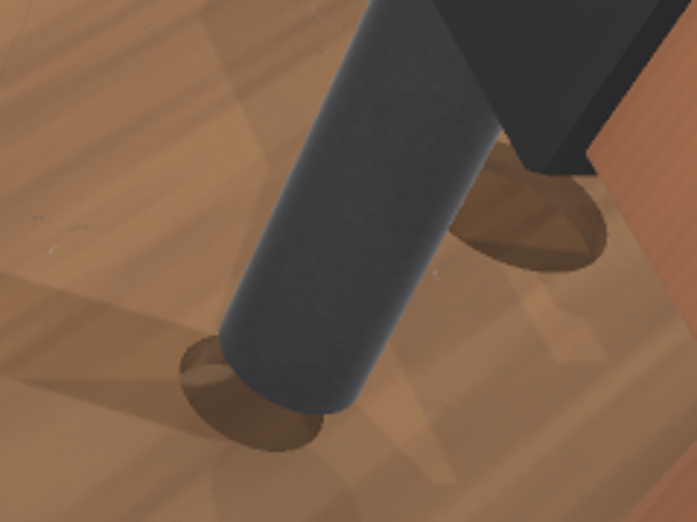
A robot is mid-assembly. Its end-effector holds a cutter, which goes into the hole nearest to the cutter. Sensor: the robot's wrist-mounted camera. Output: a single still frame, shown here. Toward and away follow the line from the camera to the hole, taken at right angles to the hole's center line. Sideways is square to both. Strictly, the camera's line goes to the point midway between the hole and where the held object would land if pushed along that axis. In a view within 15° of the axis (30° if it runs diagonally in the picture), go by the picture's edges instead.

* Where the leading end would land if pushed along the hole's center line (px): [269, 402]
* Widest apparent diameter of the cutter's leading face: 124 px
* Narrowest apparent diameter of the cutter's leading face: 76 px
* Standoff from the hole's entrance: 3 mm
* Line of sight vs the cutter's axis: 45°
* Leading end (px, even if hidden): [285, 364]
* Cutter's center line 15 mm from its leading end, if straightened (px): [371, 171]
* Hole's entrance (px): [250, 391]
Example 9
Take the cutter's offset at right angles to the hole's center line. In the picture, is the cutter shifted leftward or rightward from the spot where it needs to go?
It's shifted rightward.
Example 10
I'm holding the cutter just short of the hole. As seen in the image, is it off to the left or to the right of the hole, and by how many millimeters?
To the right, 1 mm
